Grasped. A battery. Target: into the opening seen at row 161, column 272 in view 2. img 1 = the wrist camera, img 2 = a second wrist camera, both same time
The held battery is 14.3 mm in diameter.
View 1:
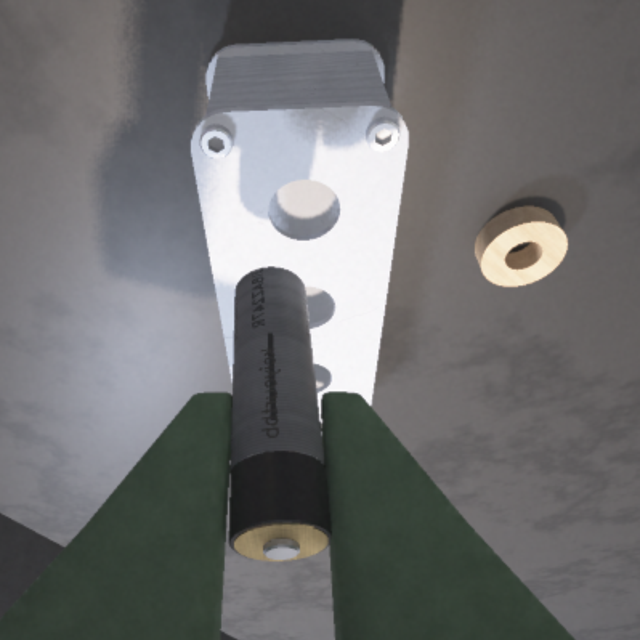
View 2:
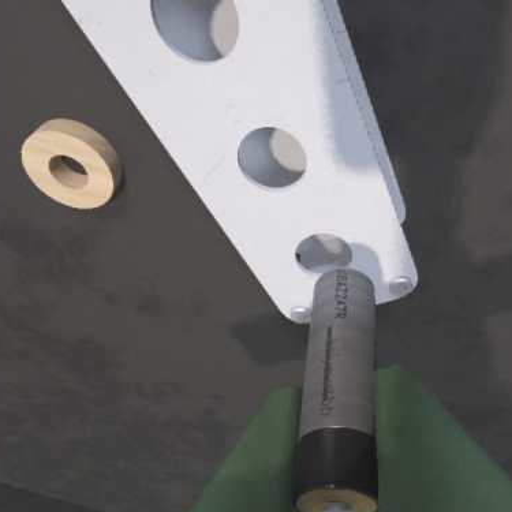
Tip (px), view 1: (270, 292)
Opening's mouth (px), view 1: (305, 308)
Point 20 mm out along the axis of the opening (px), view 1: (308, 368)
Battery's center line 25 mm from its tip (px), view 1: (274, 394)
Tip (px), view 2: (344, 290)
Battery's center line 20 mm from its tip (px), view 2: (341, 357)
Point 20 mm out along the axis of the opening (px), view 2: (262, 209)
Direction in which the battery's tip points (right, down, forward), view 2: [0.03, -0.74, 0.68]
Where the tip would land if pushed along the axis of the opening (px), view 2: (343, 236)
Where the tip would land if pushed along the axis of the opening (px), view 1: (271, 229)
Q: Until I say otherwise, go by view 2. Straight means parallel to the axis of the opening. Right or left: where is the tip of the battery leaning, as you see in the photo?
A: right
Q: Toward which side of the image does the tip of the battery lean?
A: Right
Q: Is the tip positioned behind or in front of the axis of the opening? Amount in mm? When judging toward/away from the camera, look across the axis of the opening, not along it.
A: 19.2 mm behind
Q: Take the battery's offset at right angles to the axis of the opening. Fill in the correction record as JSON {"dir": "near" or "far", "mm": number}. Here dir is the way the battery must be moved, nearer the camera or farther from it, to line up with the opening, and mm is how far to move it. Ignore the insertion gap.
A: {"dir": "near", "mm": 19.2}
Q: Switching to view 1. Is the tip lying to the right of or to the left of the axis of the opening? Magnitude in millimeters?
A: 7.9 mm left
